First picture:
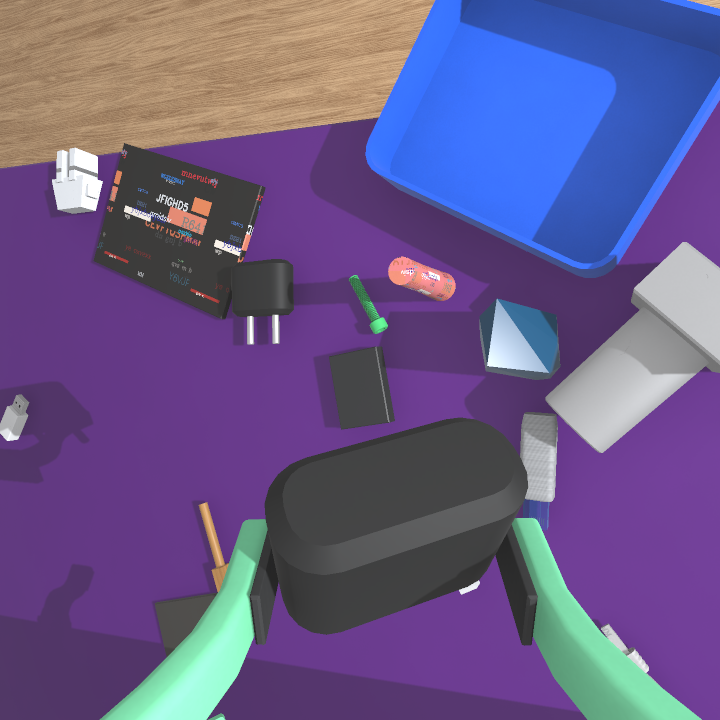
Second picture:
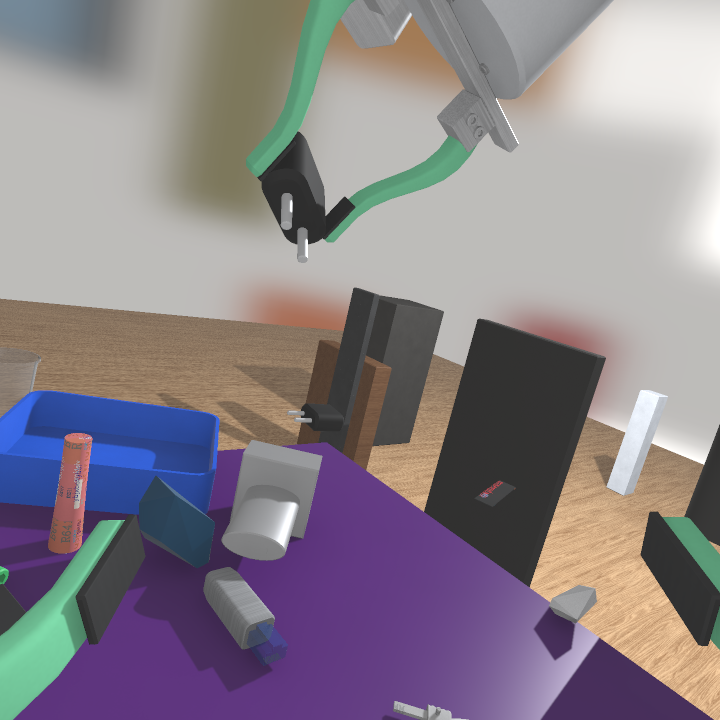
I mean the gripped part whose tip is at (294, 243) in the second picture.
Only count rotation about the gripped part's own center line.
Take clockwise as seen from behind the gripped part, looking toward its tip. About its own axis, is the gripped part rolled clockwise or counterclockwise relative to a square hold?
counterclockwise
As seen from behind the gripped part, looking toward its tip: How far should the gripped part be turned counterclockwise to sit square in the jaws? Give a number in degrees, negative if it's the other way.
-20
